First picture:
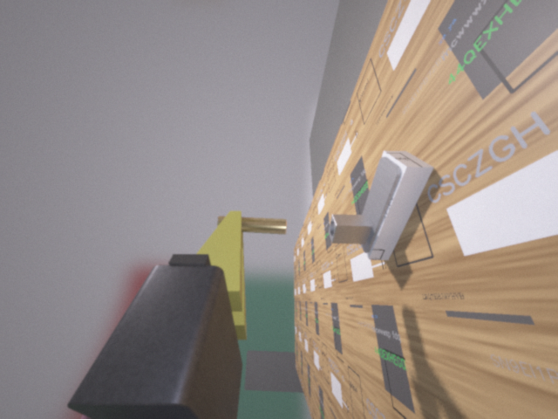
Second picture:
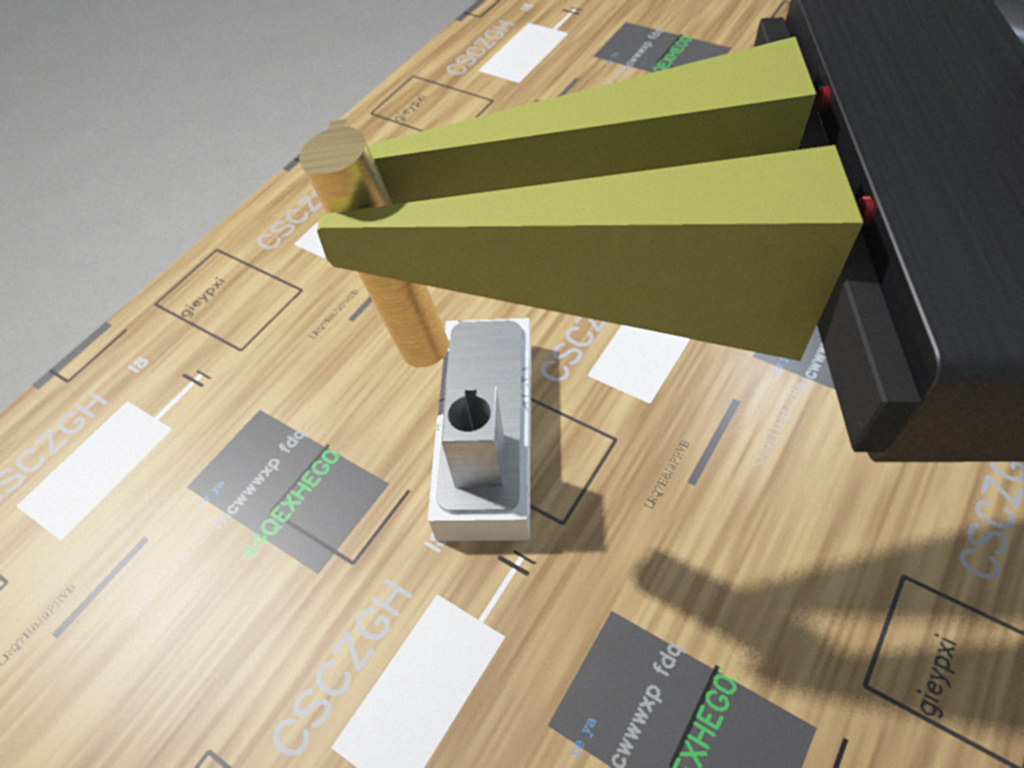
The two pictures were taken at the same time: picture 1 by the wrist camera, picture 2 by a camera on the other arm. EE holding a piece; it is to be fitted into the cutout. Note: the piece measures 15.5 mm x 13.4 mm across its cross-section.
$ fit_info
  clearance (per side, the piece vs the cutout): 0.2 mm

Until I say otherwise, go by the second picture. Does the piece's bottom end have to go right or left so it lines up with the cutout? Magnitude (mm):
right, 8 mm
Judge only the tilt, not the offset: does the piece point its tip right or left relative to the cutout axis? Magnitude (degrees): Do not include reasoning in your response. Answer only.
right, 6°
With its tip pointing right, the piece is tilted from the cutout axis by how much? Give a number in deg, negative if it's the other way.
6
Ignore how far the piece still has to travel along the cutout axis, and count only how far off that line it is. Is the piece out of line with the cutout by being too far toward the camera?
Yes
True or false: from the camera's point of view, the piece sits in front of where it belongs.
True
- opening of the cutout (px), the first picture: (331, 228)
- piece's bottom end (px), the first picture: (286, 227)
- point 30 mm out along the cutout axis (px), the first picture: (298, 227)
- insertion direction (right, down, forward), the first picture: [1.00, 0.02, -0.02]
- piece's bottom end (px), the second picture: (425, 346)
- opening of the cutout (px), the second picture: (469, 413)
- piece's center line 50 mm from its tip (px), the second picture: (360, 210)
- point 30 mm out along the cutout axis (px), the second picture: (456, 355)
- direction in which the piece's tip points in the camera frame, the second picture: [0.18, 0.53, 0.83]
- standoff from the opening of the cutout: 41 mm
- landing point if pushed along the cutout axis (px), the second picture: (447, 428)
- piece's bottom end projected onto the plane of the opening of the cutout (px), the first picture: (329, 228)
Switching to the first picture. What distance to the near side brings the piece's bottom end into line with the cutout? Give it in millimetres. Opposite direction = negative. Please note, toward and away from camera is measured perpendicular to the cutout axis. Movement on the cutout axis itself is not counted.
8
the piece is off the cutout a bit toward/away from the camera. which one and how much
away, 8 mm
